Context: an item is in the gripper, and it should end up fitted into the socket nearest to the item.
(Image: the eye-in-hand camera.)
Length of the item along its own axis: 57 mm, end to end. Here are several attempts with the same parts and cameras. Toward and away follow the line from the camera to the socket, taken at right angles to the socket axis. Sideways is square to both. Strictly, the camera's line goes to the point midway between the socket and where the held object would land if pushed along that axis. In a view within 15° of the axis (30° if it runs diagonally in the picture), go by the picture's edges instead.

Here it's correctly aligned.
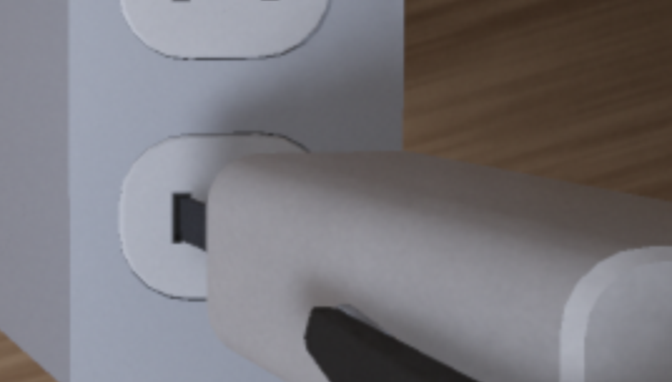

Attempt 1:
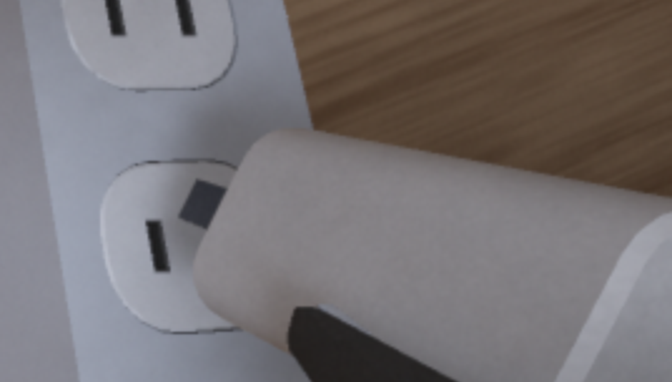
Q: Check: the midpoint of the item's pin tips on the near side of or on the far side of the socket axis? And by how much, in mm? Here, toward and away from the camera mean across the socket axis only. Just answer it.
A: 2.6 mm to the far side
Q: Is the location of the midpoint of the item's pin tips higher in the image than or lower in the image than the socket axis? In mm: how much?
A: 3.8 mm higher
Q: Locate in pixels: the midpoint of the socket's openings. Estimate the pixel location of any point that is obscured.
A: (195, 244)
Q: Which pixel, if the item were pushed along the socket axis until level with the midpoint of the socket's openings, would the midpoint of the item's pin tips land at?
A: (206, 218)

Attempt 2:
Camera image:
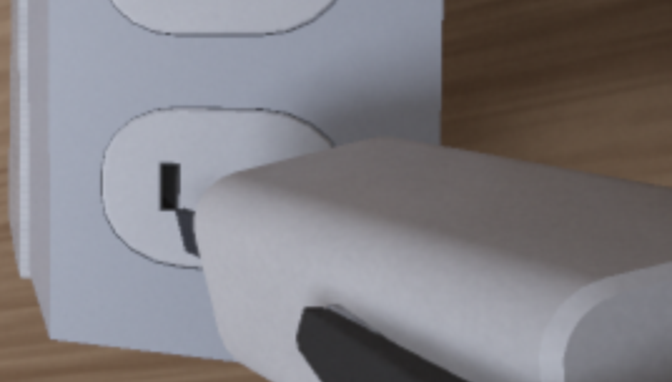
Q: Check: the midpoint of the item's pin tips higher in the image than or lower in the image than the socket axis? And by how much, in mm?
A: 3.3 mm lower
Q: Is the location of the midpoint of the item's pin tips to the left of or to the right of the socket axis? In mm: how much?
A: 0.1 mm left
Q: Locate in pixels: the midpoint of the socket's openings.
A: (219, 189)
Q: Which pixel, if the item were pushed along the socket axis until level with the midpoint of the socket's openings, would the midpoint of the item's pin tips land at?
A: (217, 211)

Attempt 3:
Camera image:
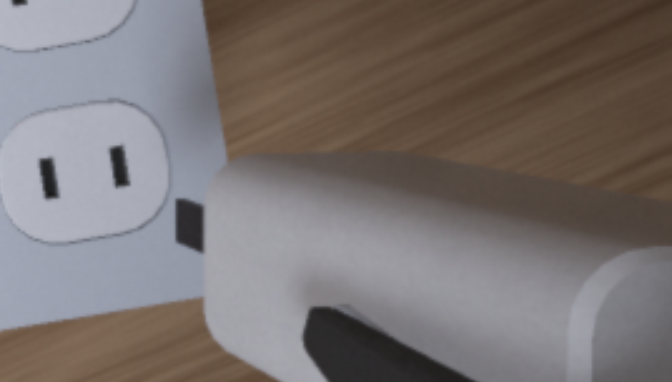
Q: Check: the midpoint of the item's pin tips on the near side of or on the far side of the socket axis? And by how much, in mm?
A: 4.6 mm to the far side
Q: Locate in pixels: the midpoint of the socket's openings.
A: (84, 172)
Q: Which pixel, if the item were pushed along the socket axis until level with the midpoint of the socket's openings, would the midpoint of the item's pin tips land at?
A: (109, 177)

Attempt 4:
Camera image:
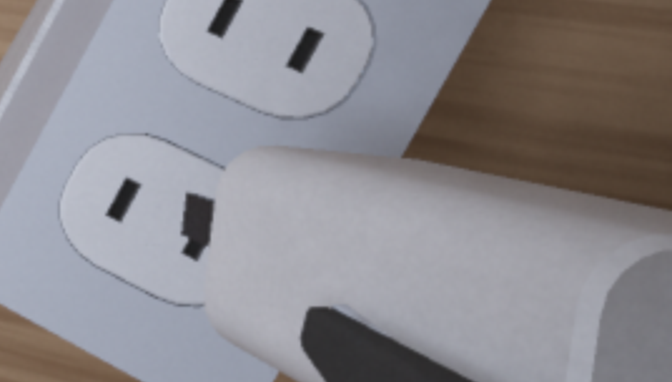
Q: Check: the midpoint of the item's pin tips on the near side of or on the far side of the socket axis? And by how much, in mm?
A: 0.6 mm to the far side
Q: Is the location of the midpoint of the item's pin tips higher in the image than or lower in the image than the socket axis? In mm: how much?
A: 3.8 mm higher
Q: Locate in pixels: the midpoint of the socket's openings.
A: (161, 218)
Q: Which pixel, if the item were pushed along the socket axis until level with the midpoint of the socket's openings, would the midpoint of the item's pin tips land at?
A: (172, 199)
